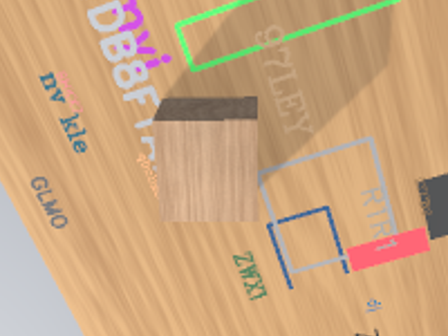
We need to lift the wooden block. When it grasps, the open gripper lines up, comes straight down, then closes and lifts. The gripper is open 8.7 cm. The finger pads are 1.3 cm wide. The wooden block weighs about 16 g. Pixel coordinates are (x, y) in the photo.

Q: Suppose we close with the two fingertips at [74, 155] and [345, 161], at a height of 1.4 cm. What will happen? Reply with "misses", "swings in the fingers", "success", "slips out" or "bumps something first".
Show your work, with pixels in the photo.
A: Way in: clear.
The fingers overlap it by 1.2 cm from their tips.
Width at the pads: 3.1 cm
Once gripped, the pads press on it head-on.
Weight: about 16 g
Center of mass: [209, 158], 0.0 cm horizontally from the middle of where it's gripped
The pads can hold that.
Answer: success
